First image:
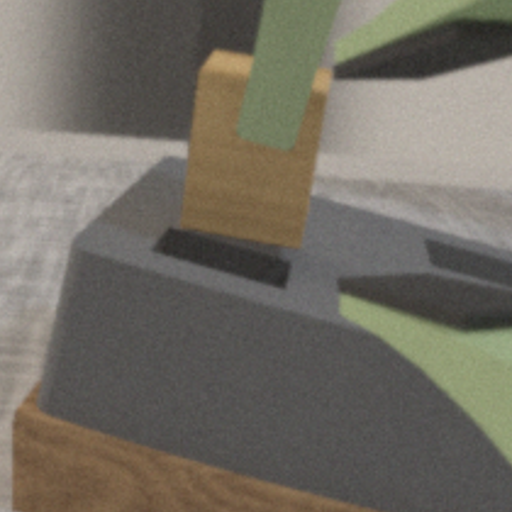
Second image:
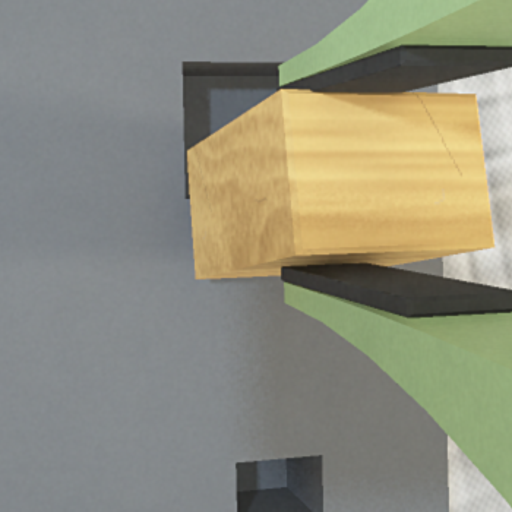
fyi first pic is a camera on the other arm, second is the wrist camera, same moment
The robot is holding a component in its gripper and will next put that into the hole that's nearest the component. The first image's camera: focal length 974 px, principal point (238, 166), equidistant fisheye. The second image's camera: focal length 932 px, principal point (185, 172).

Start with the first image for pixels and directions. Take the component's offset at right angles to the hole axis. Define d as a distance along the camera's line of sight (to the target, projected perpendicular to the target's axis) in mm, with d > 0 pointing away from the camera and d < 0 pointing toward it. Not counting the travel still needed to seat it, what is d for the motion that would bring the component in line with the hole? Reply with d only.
-15.0
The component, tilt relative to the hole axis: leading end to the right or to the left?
right
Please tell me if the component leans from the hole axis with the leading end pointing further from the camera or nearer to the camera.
further
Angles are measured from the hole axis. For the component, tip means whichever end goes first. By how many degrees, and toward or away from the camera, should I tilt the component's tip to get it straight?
9 degrees, toward the camera.
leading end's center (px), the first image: (245, 223)
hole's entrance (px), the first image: (224, 256)
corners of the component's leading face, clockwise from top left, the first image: (197, 199), (303, 218), (297, 249), (182, 228)
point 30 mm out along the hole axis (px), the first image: (256, 139)
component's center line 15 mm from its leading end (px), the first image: (253, 169)
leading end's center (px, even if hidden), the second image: (271, 213)
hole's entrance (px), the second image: (271, 129)
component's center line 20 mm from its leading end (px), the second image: (322, 194)
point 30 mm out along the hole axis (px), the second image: (333, 116)
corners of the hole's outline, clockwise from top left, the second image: (182, 61), (354, 62), (357, 194), (185, 198)
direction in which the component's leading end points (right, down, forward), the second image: [-0.31, 0.18, 0.93]
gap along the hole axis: 5.7 mm
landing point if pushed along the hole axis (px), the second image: (261, 212)
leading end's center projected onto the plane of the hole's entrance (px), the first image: (239, 243)
